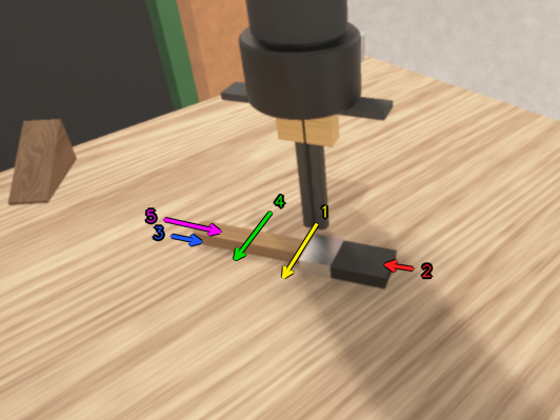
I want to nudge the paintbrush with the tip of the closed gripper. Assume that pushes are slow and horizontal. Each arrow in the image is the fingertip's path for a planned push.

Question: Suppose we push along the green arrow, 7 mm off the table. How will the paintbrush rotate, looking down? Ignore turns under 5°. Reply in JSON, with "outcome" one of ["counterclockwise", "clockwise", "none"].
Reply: {"outcome": "counterclockwise"}
